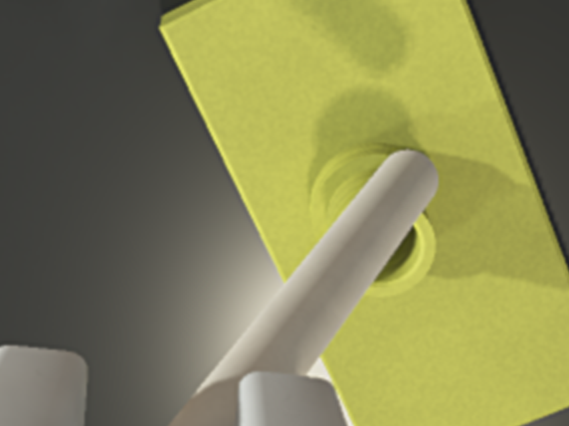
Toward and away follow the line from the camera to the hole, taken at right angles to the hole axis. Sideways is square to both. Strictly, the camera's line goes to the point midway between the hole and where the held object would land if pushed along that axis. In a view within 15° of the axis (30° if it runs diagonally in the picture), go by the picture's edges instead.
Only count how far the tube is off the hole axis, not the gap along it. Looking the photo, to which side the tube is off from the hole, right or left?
Right
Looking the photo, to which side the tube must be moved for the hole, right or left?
Left
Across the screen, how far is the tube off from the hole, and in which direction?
6 mm to the right
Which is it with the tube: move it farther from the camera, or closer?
Move it farther from the camera, 9 mm.
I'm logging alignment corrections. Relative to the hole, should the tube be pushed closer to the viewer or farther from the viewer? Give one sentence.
It should be pushed farther from the viewer.
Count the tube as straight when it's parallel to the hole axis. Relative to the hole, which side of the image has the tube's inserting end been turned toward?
Right
